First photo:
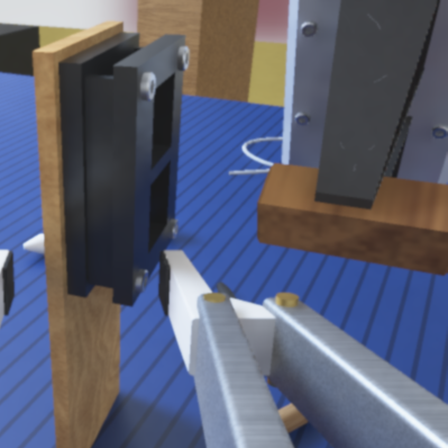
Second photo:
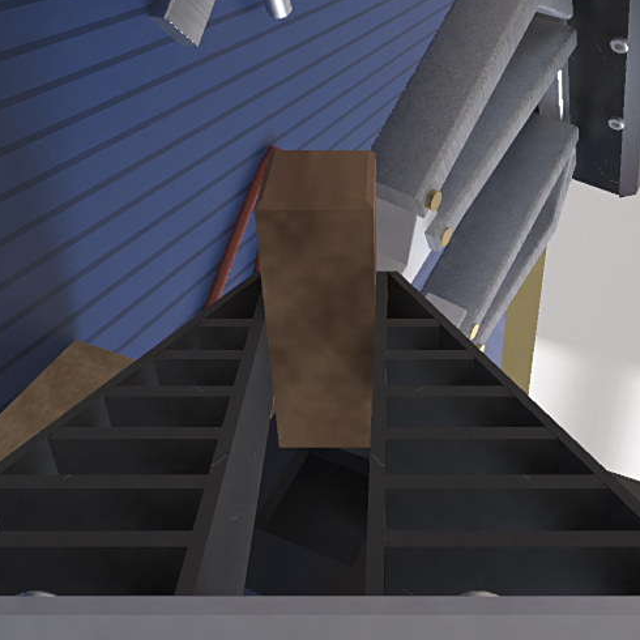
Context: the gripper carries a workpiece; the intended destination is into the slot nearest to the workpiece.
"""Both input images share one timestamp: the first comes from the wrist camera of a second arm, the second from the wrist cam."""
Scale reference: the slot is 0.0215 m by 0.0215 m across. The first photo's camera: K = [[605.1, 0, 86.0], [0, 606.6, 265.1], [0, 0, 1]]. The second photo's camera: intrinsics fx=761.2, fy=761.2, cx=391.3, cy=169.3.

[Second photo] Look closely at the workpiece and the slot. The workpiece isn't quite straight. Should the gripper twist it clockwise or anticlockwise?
clockwise
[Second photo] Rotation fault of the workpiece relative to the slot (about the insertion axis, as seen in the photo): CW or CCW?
CCW
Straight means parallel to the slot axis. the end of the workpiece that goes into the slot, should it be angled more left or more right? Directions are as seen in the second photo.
right
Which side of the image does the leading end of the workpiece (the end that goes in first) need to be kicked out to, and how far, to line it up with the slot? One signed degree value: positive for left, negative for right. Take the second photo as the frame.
-4°
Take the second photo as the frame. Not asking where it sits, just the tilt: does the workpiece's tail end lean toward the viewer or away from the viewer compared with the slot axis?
Away
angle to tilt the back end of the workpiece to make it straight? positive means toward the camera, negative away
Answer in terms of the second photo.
+4°
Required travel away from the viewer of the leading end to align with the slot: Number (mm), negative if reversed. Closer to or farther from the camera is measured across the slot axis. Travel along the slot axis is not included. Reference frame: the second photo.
3.8
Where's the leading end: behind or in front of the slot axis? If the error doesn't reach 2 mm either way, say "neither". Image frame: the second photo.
In front
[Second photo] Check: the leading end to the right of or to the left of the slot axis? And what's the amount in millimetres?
Right, 3.1 mm
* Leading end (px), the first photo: [263, 202]
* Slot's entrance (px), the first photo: [159, 206]
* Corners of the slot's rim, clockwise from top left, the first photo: [170, 159], [167, 224], [148, 254], [150, 185]
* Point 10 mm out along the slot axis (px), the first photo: [192, 210]
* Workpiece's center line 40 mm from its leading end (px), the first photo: [424, 227]
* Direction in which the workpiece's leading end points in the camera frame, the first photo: [-0.89, -0.20, 0.41]
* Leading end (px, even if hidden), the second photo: [331, 413]
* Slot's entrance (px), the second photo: [327, 496]
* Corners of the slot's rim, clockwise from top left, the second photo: [305, 436], [398, 469], [352, 567], [251, 526]
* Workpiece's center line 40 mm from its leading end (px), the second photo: [320, 218]
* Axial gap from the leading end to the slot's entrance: 29.2 mm
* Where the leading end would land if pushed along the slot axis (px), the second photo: [345, 511]
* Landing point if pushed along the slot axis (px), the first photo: [161, 189]
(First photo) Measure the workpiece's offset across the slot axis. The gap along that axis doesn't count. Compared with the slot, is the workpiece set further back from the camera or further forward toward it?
Further forward
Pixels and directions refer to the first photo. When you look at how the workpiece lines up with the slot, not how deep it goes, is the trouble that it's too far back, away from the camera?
No
